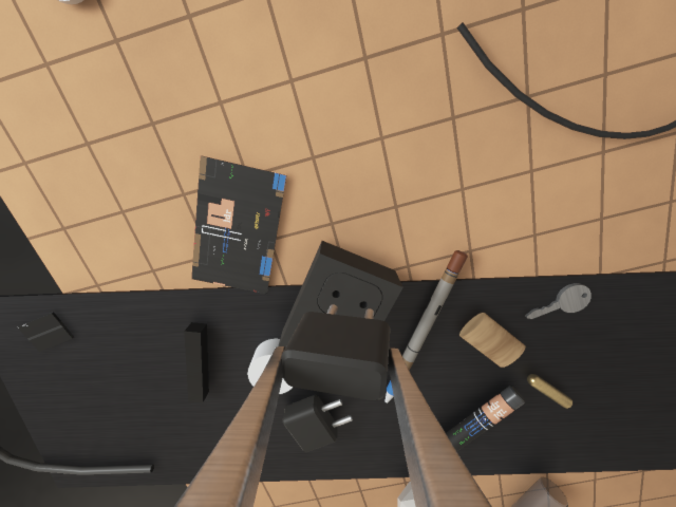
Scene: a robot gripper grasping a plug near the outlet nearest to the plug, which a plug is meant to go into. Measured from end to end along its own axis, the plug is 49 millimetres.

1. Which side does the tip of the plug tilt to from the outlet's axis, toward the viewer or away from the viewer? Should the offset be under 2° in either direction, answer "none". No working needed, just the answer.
none

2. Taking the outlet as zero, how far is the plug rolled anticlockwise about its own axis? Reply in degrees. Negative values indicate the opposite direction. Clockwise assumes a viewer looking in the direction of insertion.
23

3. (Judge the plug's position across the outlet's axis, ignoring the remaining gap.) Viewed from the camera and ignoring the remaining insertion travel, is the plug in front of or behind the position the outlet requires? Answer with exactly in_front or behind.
in_front

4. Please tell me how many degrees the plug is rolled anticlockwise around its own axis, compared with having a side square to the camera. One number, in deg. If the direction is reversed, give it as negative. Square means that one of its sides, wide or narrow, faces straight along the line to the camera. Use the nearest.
12

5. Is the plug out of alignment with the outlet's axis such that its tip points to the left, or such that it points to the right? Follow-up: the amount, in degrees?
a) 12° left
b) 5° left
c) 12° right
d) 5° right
c

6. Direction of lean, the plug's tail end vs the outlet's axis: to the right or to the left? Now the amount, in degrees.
left, 12°
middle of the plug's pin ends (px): (351, 309)
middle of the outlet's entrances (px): (349, 299)
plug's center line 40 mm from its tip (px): (336, 363)
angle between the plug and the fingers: 11°
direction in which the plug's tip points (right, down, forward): [0.20, -0.37, 0.91]
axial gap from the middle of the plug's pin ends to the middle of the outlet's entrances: 32.1 mm
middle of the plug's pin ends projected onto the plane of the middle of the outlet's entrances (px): (349, 283)
